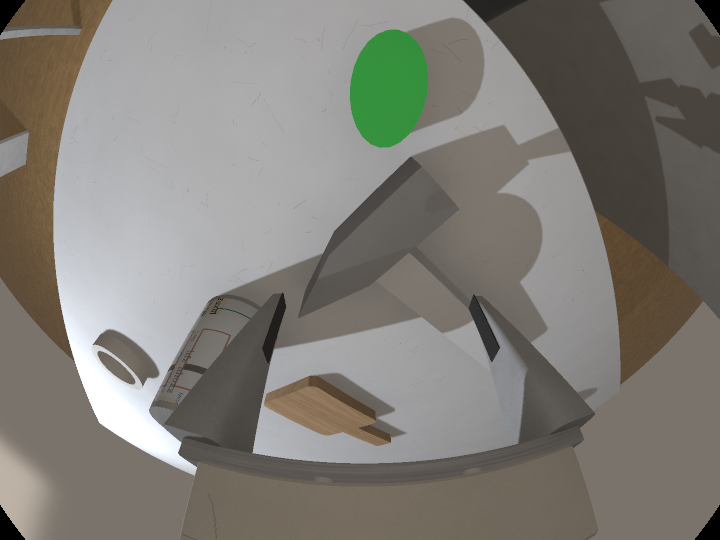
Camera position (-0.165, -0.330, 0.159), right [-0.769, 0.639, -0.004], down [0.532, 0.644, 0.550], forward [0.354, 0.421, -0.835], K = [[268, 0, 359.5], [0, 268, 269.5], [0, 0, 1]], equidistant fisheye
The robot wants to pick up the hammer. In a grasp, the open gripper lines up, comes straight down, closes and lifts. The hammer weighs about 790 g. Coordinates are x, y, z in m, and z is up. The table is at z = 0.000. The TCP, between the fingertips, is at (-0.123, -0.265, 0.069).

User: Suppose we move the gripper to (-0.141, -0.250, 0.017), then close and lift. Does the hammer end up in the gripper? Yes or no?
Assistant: No

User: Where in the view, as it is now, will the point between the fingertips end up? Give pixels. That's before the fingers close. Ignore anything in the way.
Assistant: (414, 246)
